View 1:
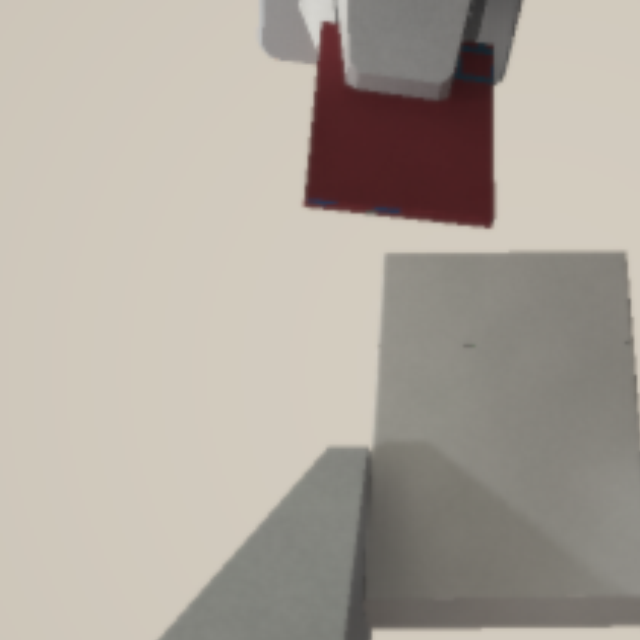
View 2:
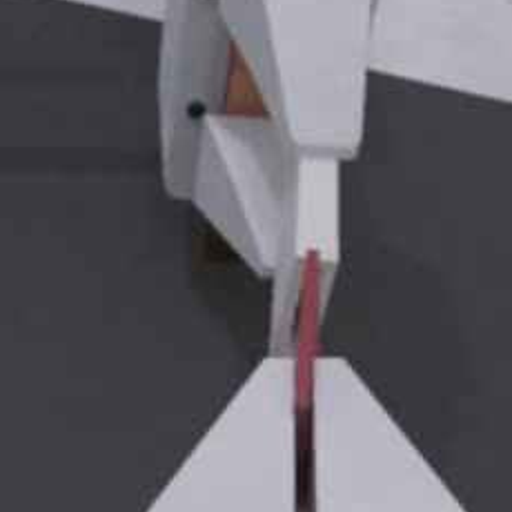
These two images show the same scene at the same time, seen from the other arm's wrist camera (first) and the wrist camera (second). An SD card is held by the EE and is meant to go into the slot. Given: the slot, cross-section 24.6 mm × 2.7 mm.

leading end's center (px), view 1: (399,213)
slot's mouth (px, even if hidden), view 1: (505,272)
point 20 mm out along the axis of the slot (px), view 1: (503,154)
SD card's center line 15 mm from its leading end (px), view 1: (403,126)
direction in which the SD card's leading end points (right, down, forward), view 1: [0.02, 0.84, -0.55]
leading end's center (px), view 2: (313,303)
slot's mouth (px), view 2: (301,317)
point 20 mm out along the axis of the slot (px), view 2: (298,403)
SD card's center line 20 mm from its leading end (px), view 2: (306,395)
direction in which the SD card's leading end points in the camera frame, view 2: [0.10, -0.69, 0.72]
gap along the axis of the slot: 9.4 mm
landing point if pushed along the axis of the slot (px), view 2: (314,264)
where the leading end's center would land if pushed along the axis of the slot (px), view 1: (396,271)
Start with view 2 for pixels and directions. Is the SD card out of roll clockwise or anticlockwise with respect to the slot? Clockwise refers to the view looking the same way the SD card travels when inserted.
anticlockwise
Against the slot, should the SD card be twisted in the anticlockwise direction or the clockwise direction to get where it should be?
clockwise
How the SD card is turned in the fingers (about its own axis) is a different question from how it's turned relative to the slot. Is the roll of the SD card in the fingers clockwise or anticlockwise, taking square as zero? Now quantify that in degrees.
0°
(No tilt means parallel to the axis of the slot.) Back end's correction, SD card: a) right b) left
a
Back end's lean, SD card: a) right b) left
b
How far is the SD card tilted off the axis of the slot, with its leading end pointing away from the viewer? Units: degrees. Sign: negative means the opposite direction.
0
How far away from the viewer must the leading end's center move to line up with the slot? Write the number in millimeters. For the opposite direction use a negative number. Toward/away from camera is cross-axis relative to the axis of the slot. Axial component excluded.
+13.1
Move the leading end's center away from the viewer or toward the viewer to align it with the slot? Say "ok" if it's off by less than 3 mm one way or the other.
away
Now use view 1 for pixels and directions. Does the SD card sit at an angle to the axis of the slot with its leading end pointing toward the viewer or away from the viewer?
away
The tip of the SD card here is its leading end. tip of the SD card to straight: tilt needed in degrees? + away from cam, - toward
-2°
